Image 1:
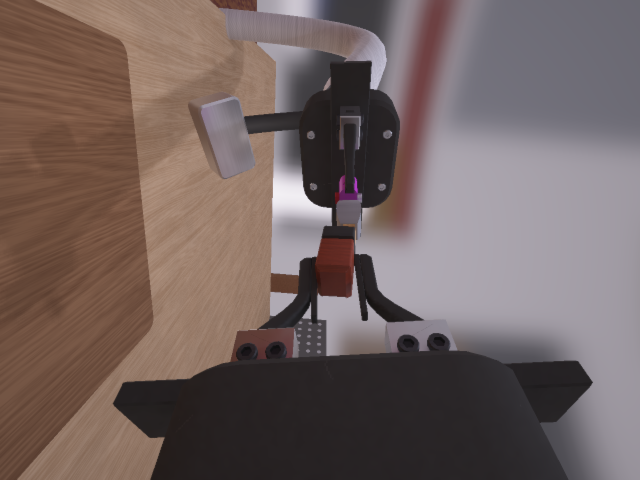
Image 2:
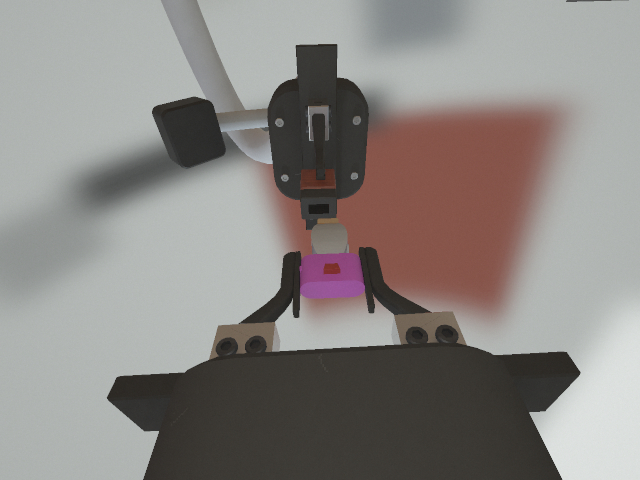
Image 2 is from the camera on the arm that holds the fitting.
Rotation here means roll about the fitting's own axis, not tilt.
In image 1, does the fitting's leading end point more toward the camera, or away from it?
Toward
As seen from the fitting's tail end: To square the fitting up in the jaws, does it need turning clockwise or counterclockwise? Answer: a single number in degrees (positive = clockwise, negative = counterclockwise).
-2
